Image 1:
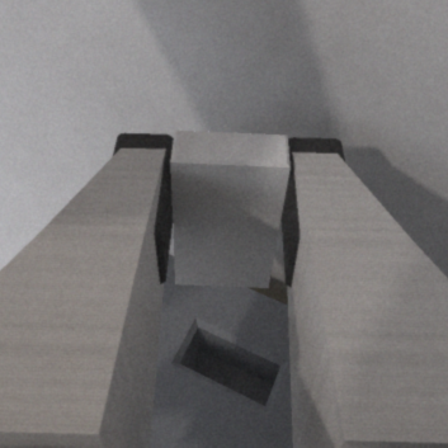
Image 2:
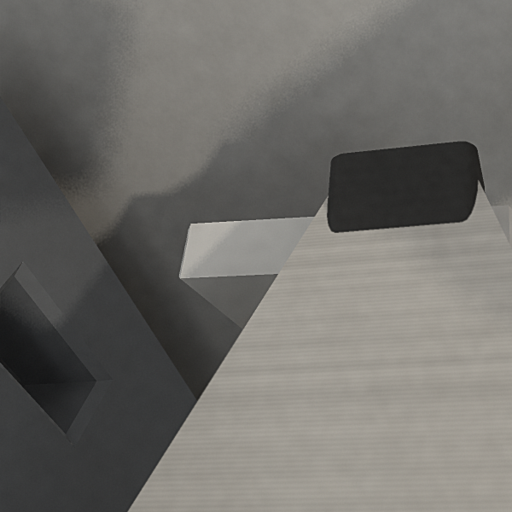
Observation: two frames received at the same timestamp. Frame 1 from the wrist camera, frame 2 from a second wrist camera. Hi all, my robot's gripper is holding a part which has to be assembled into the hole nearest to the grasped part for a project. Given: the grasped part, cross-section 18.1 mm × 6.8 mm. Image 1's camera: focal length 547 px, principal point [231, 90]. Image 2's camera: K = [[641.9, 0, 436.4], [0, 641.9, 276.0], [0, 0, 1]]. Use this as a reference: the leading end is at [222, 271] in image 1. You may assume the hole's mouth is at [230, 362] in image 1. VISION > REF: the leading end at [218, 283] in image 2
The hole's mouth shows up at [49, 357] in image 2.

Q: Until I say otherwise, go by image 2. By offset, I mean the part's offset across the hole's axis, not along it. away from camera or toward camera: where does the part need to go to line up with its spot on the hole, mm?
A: toward camera, 1.0 mm
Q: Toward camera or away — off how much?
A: 1.0 mm away from the camera.
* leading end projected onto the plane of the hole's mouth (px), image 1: [221, 326]
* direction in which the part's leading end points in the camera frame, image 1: [-0.05, 0.75, 0.66]
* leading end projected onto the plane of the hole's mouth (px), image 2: [52, 295]
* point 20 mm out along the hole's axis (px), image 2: [194, 349]
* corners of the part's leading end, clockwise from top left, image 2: [188, 229], [249, 288], [243, 328], [178, 276]
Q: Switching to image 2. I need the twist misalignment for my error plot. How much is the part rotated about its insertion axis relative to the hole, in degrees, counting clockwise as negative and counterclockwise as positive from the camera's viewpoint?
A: 24°
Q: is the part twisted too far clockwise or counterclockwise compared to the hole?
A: counterclockwise
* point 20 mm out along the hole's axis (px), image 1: [232, 316]
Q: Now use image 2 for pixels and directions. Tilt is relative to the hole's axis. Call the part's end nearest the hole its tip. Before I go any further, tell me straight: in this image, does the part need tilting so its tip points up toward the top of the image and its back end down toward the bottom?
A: No
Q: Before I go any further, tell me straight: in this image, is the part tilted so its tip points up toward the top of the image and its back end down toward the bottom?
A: Yes
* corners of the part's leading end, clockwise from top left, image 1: [180, 256], [264, 260], [265, 287], [178, 283]
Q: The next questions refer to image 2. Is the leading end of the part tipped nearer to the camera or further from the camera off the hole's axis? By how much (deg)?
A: nearer, 1°
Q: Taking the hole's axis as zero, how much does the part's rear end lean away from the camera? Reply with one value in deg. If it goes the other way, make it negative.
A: 1
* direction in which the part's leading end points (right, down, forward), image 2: [-0.99, 0.04, 0.14]
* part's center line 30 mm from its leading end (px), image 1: [229, 174]
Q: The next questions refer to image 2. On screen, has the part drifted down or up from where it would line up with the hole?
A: Up
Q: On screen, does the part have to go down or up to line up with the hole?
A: Down
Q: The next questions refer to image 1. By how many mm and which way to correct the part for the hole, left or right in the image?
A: 2.2 mm right
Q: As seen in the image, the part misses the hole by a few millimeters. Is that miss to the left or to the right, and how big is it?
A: To the left, 2.2 mm
